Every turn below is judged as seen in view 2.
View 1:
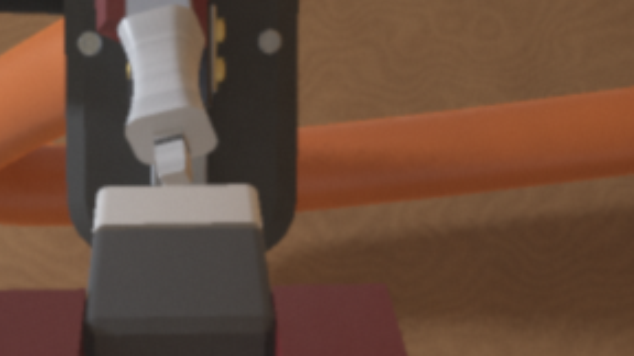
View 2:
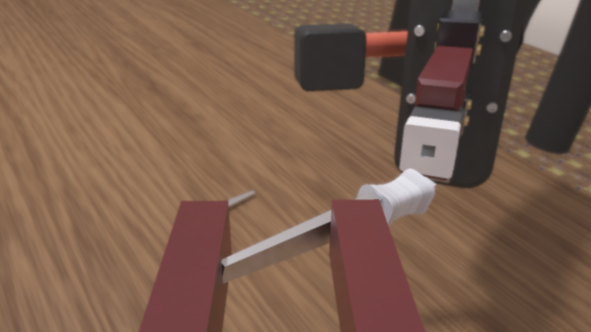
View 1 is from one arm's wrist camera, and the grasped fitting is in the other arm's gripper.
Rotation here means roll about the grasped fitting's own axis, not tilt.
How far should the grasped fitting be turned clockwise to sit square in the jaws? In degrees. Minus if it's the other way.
-21

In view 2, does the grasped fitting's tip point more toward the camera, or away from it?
Away

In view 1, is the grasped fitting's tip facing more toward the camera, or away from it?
Toward
